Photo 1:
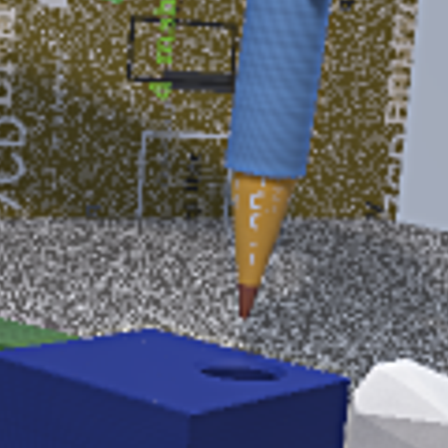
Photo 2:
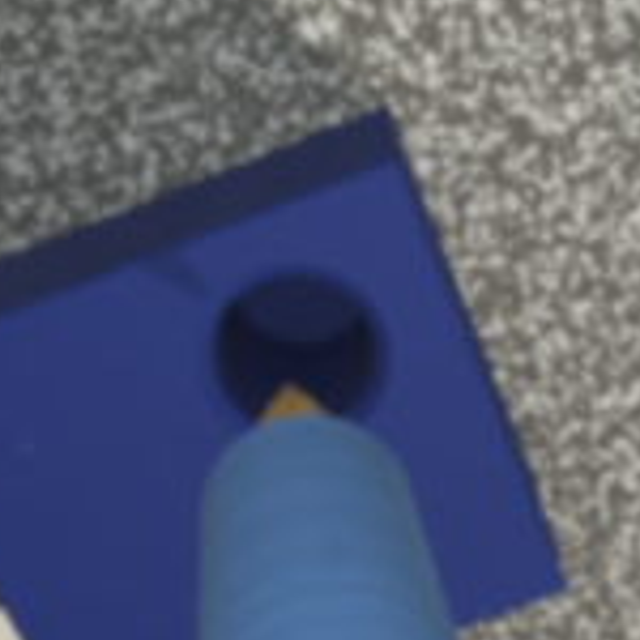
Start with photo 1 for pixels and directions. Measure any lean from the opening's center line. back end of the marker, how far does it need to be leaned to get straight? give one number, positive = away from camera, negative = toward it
+3°
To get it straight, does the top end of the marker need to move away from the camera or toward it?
Away
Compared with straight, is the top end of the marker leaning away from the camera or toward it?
Toward
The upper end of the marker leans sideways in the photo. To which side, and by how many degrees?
Right, 3°
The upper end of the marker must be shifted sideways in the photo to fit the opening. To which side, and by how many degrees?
Left, 3°
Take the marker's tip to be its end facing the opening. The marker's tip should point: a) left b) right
b
